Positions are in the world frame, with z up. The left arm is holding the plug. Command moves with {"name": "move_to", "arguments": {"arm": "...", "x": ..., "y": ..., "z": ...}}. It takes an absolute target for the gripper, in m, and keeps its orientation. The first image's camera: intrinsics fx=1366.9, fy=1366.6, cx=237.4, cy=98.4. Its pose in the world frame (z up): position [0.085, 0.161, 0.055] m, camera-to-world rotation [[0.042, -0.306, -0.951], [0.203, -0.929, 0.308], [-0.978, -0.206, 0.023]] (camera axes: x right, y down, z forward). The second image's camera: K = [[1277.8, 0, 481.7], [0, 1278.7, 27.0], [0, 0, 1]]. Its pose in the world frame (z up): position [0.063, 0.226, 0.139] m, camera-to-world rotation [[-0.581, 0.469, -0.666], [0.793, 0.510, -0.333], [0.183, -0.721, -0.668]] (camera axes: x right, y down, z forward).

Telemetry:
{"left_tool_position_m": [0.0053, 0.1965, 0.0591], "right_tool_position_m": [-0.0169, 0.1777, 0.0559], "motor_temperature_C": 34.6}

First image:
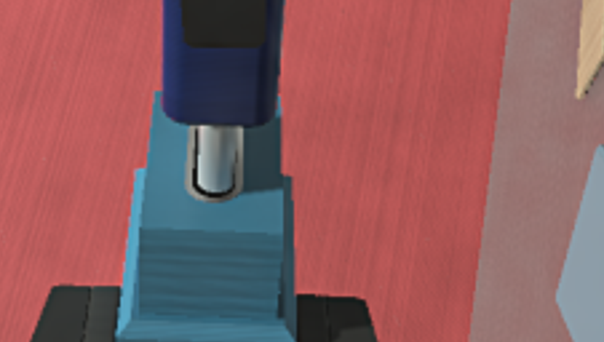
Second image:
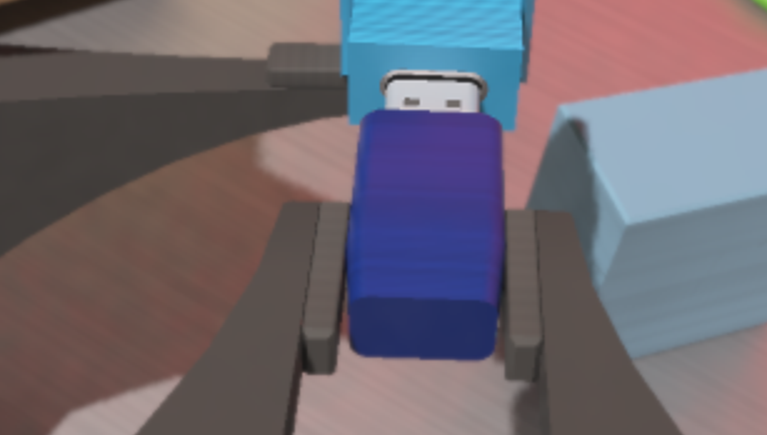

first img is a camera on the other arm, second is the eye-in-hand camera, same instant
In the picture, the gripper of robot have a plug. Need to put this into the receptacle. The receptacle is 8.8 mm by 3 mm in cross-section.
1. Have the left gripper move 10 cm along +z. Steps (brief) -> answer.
Now at [0.0053, 0.1965, 0.0591]
Move by [0.0000, 0.0000, 0.1000]
x: 0.0053 + 0.0000 = 0.0053
y: 0.1965 + 0.0000 = 0.1965
z: 0.0591 + 0.1000 = 0.1591
Final answer: {"name": "move_to", "arguments": {"arm": "left", "x": 0.0053, "y": 0.1965, "z": 0.1591}}
